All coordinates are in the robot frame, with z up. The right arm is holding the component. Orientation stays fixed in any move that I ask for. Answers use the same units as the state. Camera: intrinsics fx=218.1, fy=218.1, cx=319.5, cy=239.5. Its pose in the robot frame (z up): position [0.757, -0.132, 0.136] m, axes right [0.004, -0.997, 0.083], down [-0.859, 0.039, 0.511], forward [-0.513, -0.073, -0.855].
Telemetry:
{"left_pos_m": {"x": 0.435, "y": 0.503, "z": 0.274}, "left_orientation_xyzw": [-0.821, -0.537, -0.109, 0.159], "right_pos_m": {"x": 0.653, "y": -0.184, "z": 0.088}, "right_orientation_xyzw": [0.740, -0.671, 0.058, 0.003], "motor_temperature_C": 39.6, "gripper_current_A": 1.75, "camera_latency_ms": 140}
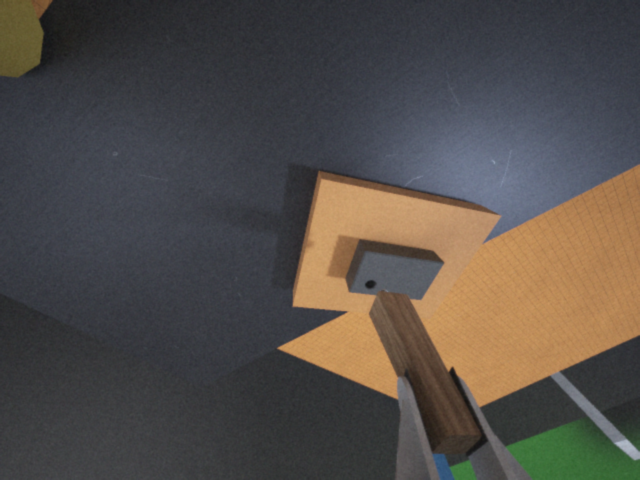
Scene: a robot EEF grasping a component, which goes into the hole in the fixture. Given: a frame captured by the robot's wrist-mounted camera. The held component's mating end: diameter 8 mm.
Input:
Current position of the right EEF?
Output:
{"x": 0.653, "y": -0.184, "z": 0.088}
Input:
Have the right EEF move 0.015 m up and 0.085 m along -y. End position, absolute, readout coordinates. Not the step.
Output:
{"x": 0.653, "y": -0.269, "z": 0.103}
